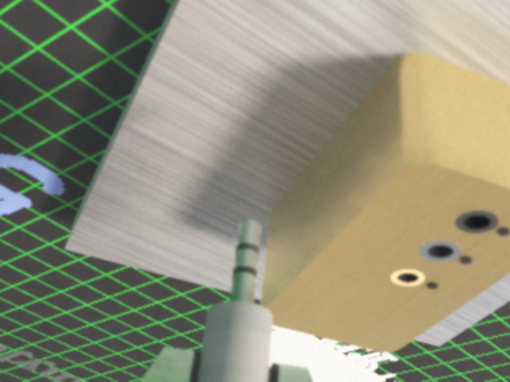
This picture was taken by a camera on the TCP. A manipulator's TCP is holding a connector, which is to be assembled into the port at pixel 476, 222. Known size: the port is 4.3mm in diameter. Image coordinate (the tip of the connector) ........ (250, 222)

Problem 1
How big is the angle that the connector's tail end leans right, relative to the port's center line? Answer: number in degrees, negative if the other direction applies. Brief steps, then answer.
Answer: Tip at (250, 222)
20 mm back along its center line: (234, 361)
If it were straight, that would be at (232, 361)
The difference has a component of 2.0 px right
At about 7.41 px/mm, that's 2.0 / 7.41 = 0.3 mm
Its tail end leans asin(0.3 / 20) = 1° that way, so its tip points left
Answer: 1
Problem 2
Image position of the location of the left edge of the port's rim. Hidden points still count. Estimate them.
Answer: (462, 221)
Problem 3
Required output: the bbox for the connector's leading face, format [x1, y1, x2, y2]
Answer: [242, 218, 258, 226]
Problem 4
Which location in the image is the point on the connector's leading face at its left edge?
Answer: (242, 222)
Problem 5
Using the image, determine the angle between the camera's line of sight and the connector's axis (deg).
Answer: 61
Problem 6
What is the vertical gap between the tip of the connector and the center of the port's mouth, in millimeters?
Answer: 1.9
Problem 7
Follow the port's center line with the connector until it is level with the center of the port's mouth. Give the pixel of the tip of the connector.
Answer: (252, 211)
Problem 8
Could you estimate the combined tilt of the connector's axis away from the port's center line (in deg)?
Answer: 1
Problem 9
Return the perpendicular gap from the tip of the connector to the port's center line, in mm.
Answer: 35.2
